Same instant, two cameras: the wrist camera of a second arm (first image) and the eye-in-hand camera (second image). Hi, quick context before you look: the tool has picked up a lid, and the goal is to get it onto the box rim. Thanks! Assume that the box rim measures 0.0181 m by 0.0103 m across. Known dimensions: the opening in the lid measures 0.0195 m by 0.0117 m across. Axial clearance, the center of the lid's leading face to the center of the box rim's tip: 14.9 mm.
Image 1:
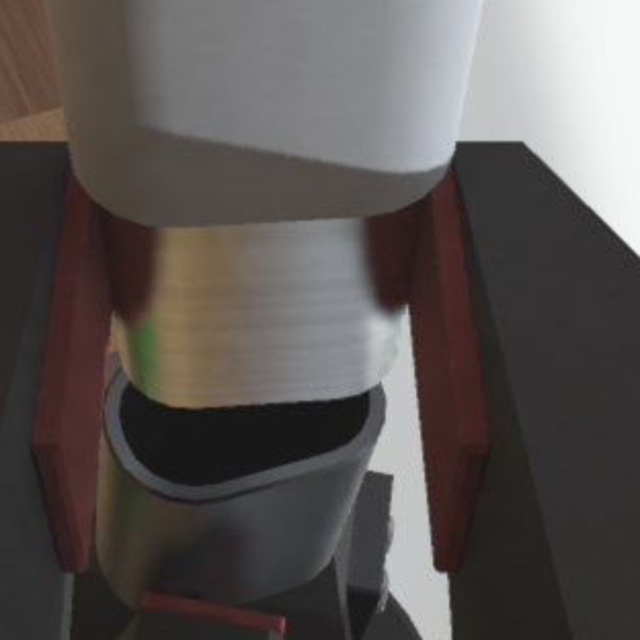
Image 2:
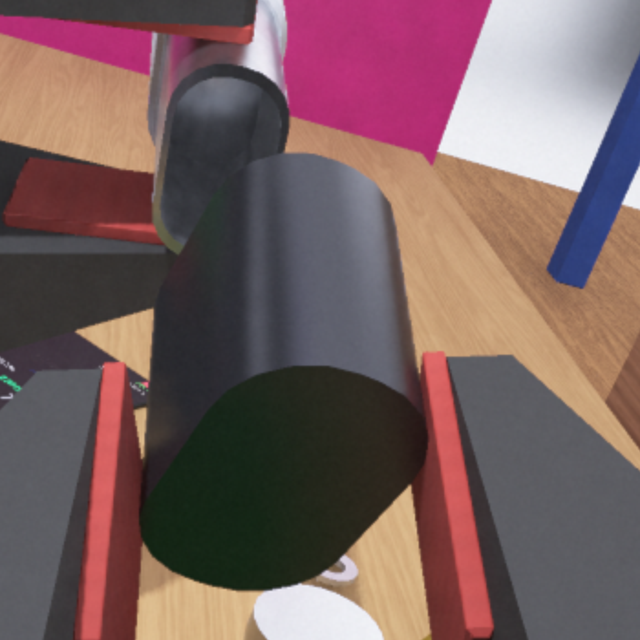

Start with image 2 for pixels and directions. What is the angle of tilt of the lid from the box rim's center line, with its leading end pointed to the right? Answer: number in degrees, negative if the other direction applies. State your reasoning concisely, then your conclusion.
Leading end at [271, 276]
20 mm back along its center line: [277, 470]
If it were straight, that would be at [287, 444]
The difference has a component of 11.5 px to the left
At about 15.63 px/mm, that's 11.5 / 15.63 = 0.7 mm
Its back end leans asin(0.7 / 20) = 2° that way, so its leading end points to the right
So: 2
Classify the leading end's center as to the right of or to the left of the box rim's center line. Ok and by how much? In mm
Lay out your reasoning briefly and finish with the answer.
Leading end at [271, 276], box rim at [219, 169]
Gap along the axis ≈ 14.9 mm
Pushed straight on, it lands at [262, 183]
Its miss has a component of 41.9 px to the right
Scale that way ≈ 11.71 px/mm
Offset = 41.9 / 11.71 = 3.6 mm
So: Right, 3.6 mm
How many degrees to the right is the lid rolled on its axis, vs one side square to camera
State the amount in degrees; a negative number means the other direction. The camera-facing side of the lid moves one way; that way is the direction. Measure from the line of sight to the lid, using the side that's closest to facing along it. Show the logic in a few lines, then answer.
Across its leading end, its midline runs from [186, 240] to [351, 309]
Square to the camera, that would run from [177, 279] to [365, 272]
So it's rolled about 30° to the right
So: 30
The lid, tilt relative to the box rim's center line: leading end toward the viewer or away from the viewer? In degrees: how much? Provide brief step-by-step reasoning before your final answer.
If it were straight, the lid would be seen about 32° from end-on
It's seen about 38° from end-on
Its back end leans 38 - 32 = 6° away from the viewer, so its leading end points toward the viewer
So: Toward, 6°
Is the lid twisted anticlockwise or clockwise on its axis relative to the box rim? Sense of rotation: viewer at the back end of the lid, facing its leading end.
Clockwise
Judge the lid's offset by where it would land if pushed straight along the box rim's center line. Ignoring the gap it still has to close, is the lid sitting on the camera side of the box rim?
No
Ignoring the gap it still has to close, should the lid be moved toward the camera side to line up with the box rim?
Yes
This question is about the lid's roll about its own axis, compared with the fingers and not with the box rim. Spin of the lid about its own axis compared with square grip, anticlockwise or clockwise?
Clockwise
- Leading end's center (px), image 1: [246, 403]
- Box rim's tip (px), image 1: [259, 335]
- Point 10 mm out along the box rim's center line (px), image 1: [258, 414]
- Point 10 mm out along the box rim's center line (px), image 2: [221, 229]
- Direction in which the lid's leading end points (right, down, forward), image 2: [-0.01, -0.76, 0.65]
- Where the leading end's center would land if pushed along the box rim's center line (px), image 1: [246, 288]
